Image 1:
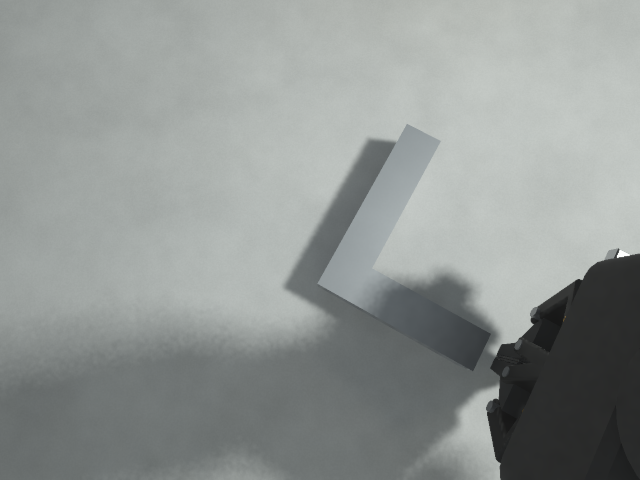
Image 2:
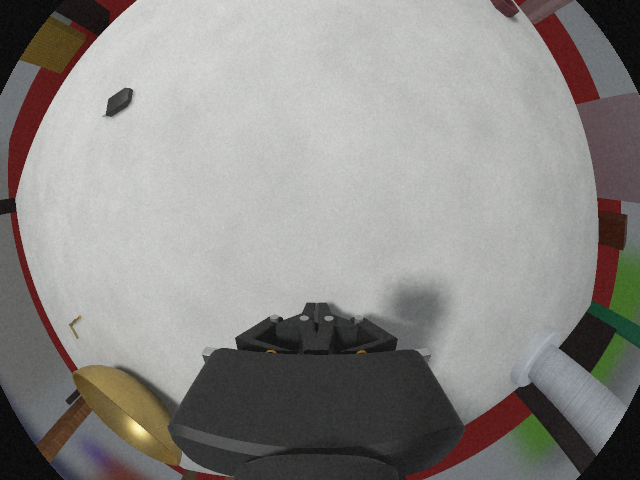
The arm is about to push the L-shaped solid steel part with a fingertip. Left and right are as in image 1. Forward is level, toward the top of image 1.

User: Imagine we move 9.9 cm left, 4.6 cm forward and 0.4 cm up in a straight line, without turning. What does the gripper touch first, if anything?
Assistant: The L-shaped solid steel part
